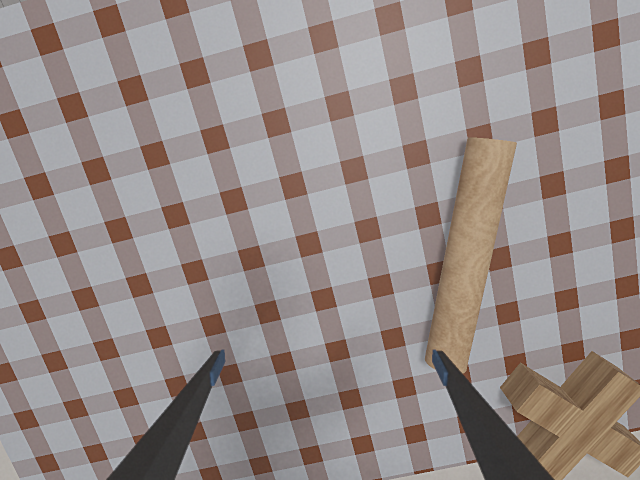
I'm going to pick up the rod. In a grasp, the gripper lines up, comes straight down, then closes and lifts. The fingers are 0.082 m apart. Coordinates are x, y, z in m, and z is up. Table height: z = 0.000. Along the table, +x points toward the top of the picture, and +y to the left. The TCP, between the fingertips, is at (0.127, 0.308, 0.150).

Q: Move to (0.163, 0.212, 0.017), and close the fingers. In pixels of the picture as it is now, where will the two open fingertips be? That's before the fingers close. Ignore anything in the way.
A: (406, 211) and (526, 210)

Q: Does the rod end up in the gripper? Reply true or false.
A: true

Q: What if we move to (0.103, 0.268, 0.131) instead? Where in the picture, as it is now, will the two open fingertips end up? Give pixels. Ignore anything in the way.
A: (325, 383) and (507, 383)

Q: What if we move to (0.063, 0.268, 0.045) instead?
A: (325, 362) and (446, 362)

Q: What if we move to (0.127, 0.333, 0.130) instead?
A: (180, 332) and (364, 332)

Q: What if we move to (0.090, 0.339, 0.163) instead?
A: (142, 457) and (353, 458)

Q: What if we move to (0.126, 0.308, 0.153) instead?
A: (223, 362) and (433, 362)

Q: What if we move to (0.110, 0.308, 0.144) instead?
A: (230, 384) and (425, 384)
